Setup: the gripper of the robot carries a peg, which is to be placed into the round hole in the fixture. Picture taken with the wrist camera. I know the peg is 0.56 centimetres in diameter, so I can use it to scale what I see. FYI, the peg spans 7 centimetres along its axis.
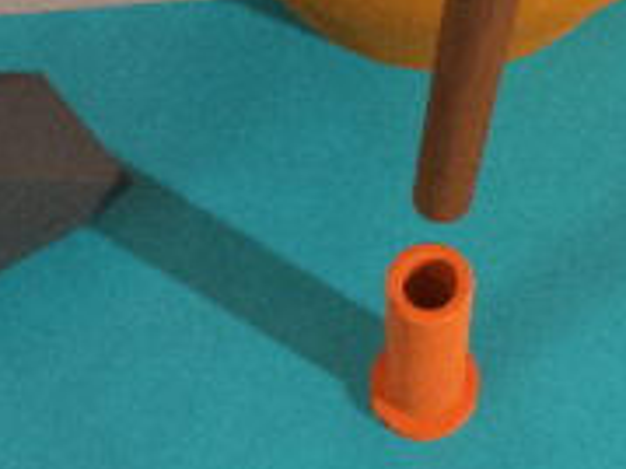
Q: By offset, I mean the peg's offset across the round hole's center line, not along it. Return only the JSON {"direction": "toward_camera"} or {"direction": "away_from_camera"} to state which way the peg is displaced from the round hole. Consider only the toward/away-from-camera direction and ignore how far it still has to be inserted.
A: {"direction": "toward_camera"}

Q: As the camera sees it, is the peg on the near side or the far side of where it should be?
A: the near side

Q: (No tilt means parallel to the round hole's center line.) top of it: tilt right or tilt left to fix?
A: left

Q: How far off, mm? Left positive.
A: -1 mm

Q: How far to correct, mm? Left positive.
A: 1 mm

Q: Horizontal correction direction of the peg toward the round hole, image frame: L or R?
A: L
